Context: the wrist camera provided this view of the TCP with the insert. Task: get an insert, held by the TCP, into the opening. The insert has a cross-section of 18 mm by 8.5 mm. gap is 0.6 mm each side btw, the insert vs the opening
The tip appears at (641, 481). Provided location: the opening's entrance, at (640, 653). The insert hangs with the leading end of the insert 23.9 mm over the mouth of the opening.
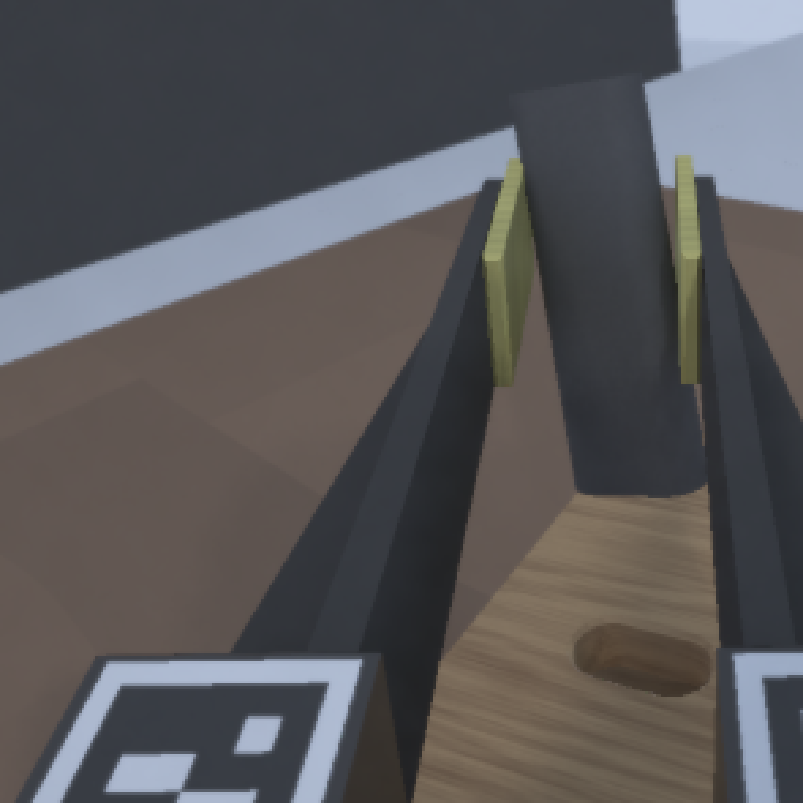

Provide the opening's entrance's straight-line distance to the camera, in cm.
14.9 cm

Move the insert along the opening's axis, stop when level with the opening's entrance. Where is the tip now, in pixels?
(657, 643)

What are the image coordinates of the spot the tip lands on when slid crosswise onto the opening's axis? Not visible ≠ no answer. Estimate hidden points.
(623, 490)

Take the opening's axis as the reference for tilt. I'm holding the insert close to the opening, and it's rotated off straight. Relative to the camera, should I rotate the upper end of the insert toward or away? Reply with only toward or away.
toward

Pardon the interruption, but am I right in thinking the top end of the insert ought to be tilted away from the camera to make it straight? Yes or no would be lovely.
No

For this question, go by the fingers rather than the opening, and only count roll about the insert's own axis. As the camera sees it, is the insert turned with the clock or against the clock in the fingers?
with

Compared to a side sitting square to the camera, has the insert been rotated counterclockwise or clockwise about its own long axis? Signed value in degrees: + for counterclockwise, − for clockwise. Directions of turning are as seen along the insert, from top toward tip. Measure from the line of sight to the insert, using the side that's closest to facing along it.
-28

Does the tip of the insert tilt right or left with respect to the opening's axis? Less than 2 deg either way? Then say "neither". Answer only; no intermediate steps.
right

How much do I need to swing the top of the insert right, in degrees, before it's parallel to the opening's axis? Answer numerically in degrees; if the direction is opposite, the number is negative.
4

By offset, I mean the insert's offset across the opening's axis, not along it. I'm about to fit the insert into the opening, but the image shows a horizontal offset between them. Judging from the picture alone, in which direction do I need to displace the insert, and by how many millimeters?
Left, 2.4 mm.

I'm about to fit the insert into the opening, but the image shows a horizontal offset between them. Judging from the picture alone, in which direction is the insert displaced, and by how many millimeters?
Right, 2.4 mm.

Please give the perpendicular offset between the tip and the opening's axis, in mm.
2.7 mm
